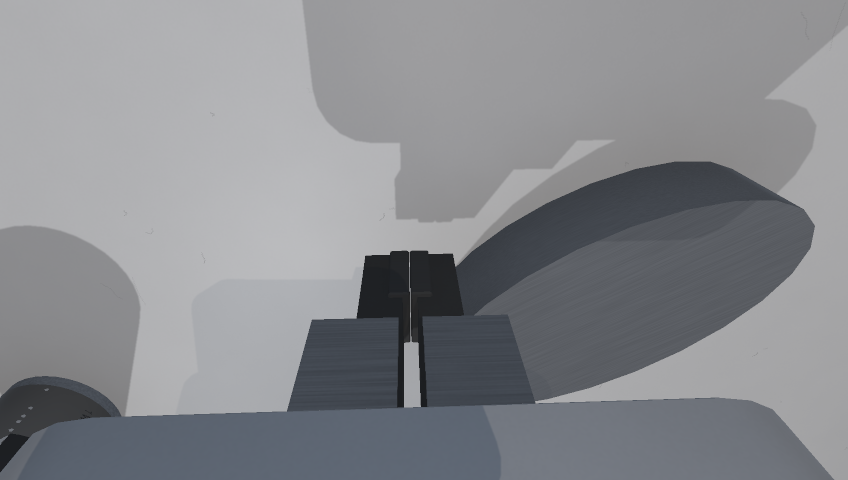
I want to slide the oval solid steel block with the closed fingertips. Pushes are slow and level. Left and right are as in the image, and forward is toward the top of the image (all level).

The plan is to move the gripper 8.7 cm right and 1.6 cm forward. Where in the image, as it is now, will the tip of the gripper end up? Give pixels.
(668, 228)

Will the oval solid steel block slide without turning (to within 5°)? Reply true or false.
false
